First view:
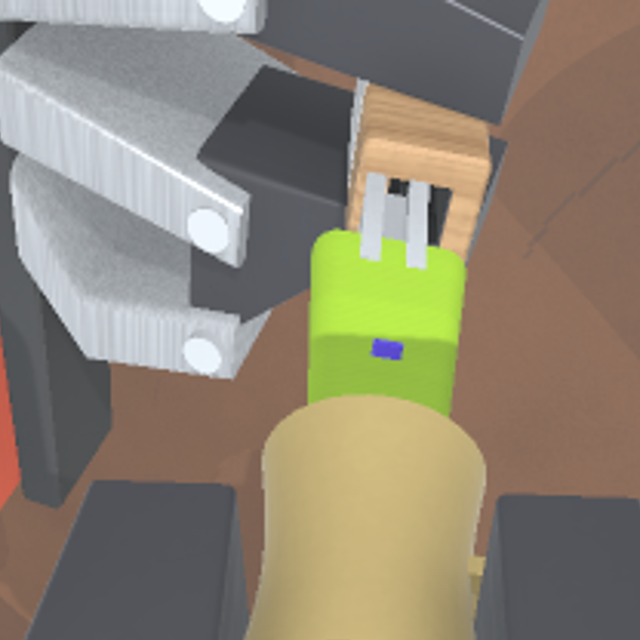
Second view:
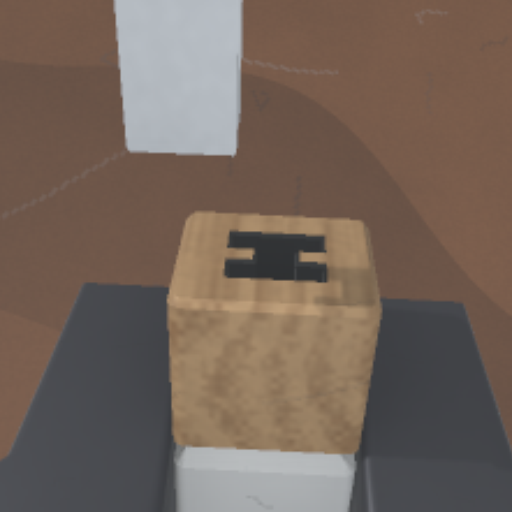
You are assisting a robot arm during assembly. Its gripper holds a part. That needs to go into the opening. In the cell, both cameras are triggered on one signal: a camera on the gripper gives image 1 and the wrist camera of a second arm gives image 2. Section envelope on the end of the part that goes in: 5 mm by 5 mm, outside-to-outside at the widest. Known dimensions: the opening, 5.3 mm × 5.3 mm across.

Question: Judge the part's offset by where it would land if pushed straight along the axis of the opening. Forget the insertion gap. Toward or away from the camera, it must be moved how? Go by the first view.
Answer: Away from the camera
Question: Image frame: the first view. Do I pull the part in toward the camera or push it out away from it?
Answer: Push it out away from the camera, 5.2 mm.
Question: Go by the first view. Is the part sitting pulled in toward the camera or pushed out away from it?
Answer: Pulled in toward the camera, 5.2 mm.
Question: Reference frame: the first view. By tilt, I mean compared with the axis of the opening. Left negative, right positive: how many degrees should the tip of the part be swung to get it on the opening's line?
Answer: -2.0°
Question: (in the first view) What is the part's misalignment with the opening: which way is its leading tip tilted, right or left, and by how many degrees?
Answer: Right, 2.0 degrees
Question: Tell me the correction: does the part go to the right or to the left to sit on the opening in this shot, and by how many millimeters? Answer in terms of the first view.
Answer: To the right, 1.9 millimeters
